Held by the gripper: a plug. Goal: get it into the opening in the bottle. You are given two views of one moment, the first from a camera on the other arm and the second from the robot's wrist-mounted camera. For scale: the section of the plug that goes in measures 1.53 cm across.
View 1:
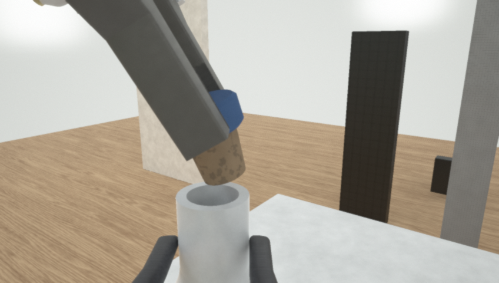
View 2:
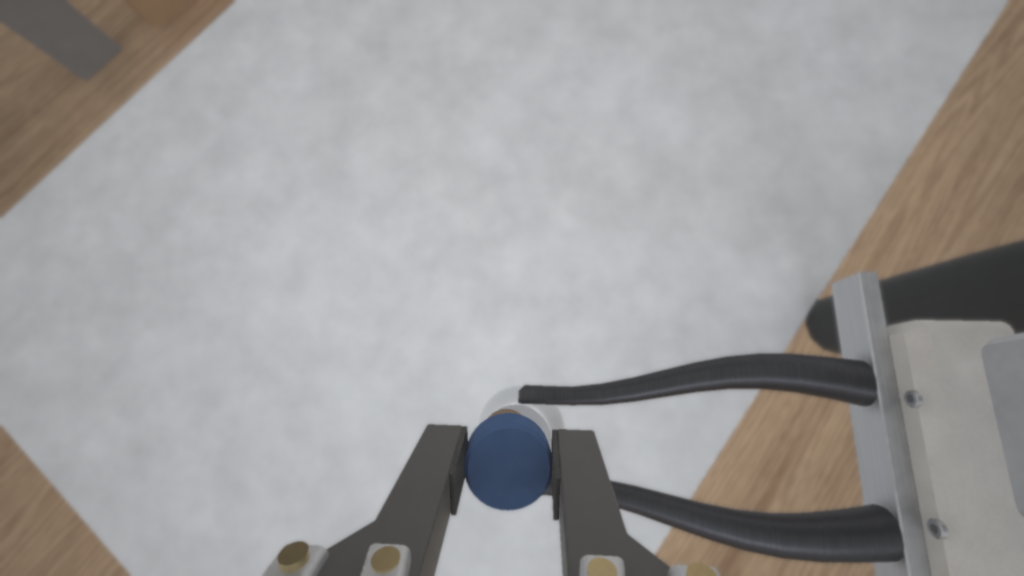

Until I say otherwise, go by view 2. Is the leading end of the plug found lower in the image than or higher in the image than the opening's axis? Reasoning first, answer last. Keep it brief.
Tip at (506, 431), opening at (515, 442)
Gap along the axis ≈ 5.6 mm
Pushed straight in, it lands at (507, 429)
Its miss has a component of 12.6 px up in the image
Scale that way ≈ 3.48 px/mm
Offset = 12.6 / 3.48 = 3.6 mm
Answer: Higher

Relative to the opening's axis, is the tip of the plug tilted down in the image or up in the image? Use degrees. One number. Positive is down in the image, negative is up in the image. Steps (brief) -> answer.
Tip at (506, 431)
20 mm back along its center line: (508, 462)
If it were straight, that would be at (500, 437)
The difference has a component of 24.9 px down in the image
At about 4.34 px/mm, that's 24.9 / 4.34 = 5.7 mm
Its rear end leans asin(5.7 / 20) = 17° that way, so its tip points up in the image
Answer: -17
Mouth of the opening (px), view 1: (212, 194)
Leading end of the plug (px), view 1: (224, 173)
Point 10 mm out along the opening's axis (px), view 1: (212, 162)
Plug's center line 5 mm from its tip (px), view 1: (219, 159)
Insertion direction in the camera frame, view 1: [0.00, 0.96, 0.26]
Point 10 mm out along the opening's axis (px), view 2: (514, 446)
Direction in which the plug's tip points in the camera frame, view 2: [-0.04, -0.04, 1.00]
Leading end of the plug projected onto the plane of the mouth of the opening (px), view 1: (225, 190)
